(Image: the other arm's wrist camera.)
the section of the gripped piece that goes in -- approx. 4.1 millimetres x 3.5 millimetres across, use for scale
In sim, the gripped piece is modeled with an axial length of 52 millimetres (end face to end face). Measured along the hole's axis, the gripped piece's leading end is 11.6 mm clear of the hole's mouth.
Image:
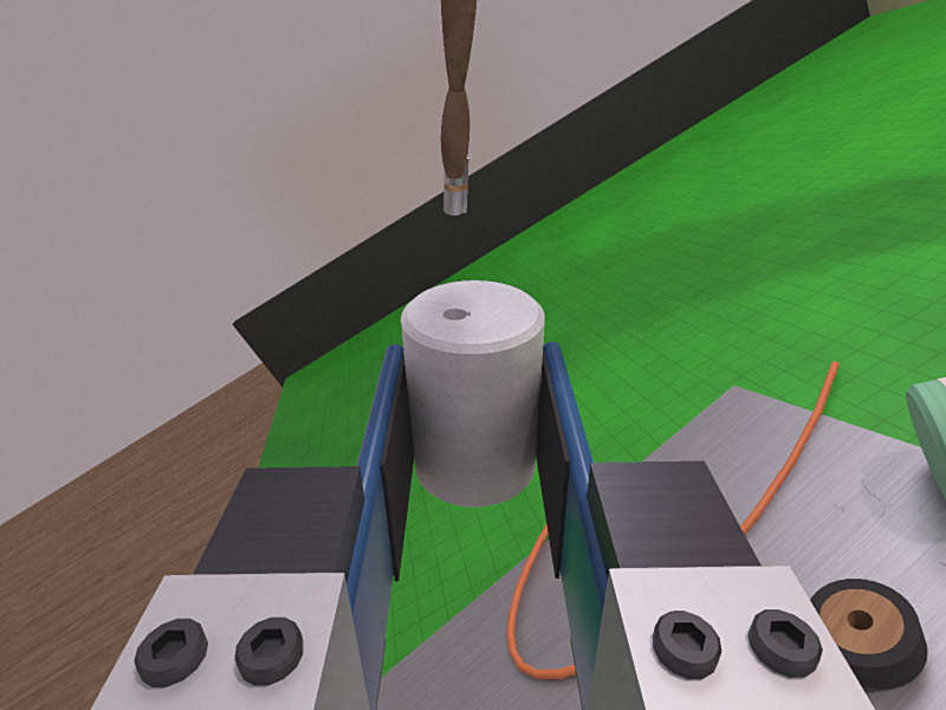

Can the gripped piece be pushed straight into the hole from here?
Not yet. Tilt the gripped piece's tail end 3° to the left and 5° away from the viewer, pivoting on its tip. Shift the gripped piece 16.8 mm toward the viewer. Then slide it straight in.
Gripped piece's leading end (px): (453, 211)
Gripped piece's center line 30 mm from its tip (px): (458, 18)
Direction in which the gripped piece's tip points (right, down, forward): [-0.04, 0.78, 0.62]
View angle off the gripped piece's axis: 66°
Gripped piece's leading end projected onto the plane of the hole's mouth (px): (455, 271)
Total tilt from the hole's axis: 6°
